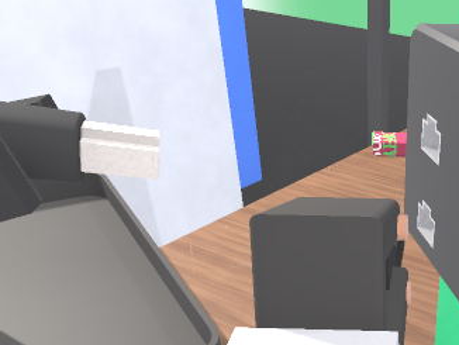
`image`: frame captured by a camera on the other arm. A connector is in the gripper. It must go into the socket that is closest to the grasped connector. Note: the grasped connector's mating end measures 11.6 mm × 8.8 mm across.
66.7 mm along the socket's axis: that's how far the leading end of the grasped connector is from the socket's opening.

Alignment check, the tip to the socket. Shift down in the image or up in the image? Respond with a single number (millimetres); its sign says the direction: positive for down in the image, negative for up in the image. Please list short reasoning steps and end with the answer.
Tip at [159, 157], socket at [430, 141]
Gap along the axis ≈ 66.7 mm
Pushed straight in, it lands at [427, 141]
Its miss has a component of 0.5 px down in the image
Scale that way ≈ 3.78 px/mm
Offset = 0.5 / 3.78 = 0.1 mm
=> -0.1
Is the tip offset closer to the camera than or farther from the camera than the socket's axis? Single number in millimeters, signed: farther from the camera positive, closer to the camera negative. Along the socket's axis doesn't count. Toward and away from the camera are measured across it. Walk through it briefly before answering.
Tip at [159, 157], socket at [430, 141]
Gap along the axis ≈ 66.7 mm
Pushed straight in, it lands at [427, 141]
Its miss has a component of 3.4 px farther from the camera
Scale that way ≈ 1.28 px/mm
Offset = 3.4 / 1.28 = 2.7 mm
=> 2.7
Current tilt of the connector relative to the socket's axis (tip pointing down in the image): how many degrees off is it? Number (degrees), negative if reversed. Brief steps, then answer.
Tip at [159, 157]
20 mm back along its center line: [55, 145]
If it were straight, that would be at [59, 163]
The difference has a component of 18.2 px up in the image
At about 4.82 px/mm, that's 18.2 / 4.82 = 3.8 mm
Its rear end leans asin(3.8 / 20) = 11° that way, so its tip points down in the image
=> 11
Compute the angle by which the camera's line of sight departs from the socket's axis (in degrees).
69°
